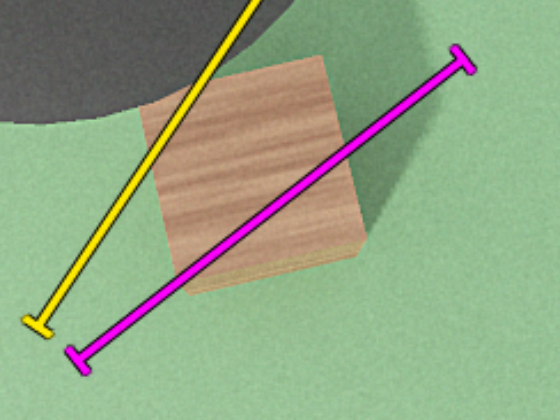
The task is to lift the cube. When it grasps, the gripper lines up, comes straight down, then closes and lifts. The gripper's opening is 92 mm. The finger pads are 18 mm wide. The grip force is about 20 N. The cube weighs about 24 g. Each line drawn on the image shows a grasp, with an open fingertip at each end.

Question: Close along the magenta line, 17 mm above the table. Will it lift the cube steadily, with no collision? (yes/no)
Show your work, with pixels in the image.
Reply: Open fingertips: (77, 360) and (463, 59)
Way in: clear.
The fingers overlap it by 17 mm from their tips.
Width at the pads: 41 mm
Once gripped, the pads press on it about 10° from head-on.
Weight: about 24 g
Center of mass: (252, 181), 7 mm horizontally from the middle of where it's gripped
The pads can hold that.
Answer: yes
